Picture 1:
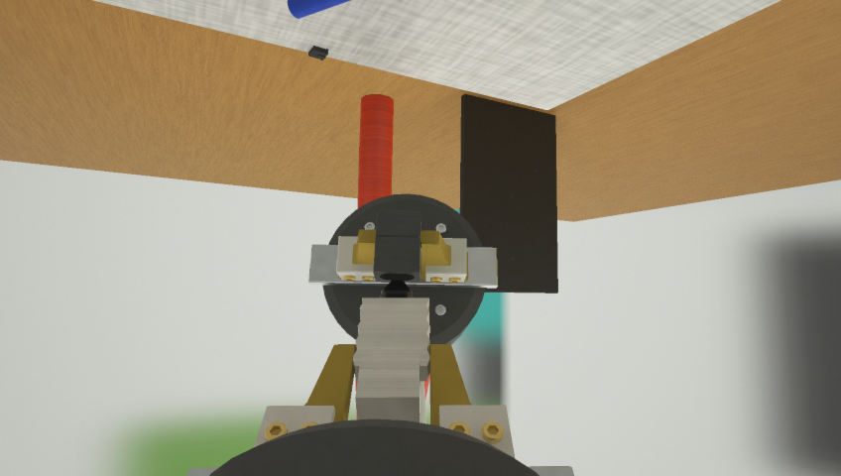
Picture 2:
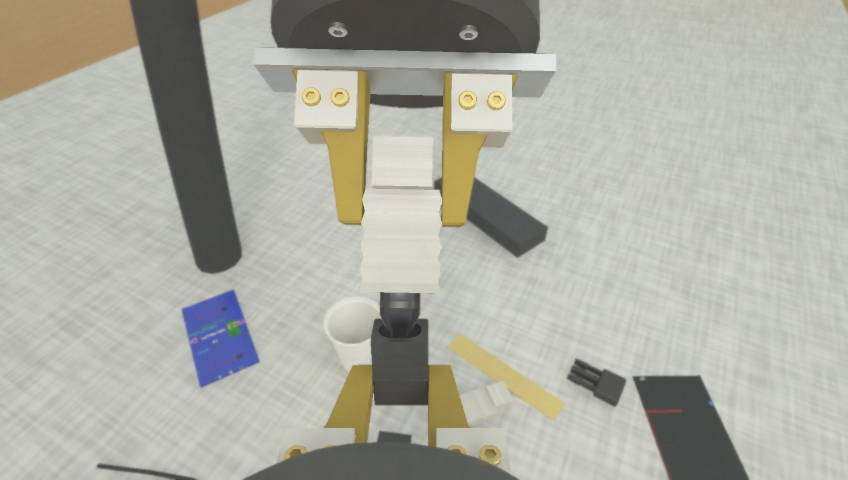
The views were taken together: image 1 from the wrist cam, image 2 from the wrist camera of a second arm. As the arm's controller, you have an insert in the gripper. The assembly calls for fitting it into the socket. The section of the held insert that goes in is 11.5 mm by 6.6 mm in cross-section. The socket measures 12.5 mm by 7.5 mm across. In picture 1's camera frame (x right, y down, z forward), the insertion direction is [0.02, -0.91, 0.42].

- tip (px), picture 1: (397, 283)
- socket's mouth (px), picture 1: (397, 277)
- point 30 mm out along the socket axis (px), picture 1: (393, 363)
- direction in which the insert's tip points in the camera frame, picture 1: [-0.01, -0.55, 0.84]
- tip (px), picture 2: (399, 336)
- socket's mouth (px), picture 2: (400, 329)
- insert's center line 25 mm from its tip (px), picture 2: (401, 247)
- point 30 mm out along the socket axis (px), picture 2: (397, 235)
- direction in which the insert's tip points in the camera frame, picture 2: [-0.02, 0.99, -0.13]
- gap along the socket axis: 1 mm
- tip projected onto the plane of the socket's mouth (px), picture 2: (399, 339)
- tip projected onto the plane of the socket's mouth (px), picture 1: (397, 280)
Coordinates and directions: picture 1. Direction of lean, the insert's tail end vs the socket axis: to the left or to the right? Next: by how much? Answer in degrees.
1° left
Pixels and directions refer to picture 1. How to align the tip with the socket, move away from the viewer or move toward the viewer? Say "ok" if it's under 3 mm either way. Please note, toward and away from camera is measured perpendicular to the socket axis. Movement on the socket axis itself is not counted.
toward
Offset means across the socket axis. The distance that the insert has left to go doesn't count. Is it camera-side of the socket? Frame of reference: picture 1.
No.
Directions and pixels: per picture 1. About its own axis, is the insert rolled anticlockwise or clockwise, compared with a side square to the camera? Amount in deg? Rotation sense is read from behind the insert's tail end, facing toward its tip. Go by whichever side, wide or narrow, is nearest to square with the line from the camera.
5° anticlockwise
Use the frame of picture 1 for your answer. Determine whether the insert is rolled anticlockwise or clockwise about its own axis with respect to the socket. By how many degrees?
0°
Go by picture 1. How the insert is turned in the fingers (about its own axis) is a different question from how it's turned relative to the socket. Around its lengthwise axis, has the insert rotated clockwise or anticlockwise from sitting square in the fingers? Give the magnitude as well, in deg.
0°
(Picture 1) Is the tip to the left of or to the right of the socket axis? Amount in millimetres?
0 mm
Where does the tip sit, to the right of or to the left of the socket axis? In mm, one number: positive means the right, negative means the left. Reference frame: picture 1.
0
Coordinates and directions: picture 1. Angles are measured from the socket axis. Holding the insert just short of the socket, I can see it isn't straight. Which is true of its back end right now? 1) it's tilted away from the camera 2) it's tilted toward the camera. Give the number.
2
